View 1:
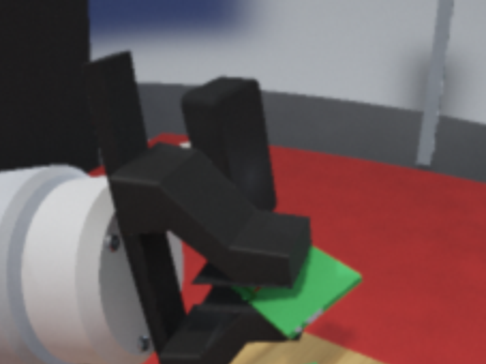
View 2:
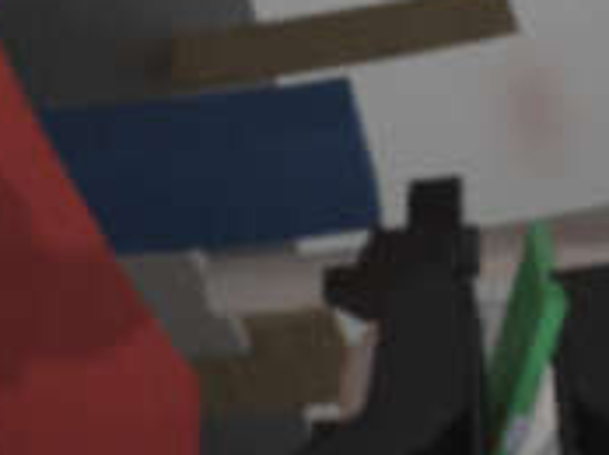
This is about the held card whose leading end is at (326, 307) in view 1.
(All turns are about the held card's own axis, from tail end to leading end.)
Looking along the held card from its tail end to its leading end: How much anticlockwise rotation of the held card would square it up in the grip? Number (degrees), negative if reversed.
18

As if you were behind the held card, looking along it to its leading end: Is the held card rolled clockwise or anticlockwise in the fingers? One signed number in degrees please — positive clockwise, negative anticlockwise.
18

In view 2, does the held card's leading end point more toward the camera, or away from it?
Away

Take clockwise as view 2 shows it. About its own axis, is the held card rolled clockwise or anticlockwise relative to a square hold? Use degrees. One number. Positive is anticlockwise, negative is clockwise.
-18

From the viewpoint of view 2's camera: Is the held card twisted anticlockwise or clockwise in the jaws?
Clockwise
